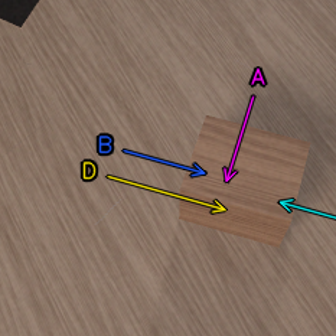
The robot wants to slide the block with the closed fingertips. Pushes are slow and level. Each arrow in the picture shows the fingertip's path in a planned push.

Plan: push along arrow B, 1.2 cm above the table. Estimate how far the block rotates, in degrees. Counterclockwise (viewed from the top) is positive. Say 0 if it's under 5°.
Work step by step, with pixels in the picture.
The push goes from [123, 150] to [204, 173].
In the picture, it goes mostly right.
The center of mass is at [242, 182].
The push's line passes through the center of mass.
Pushing right, through the center of mass, slides it with almost no turn.
Answer: 0
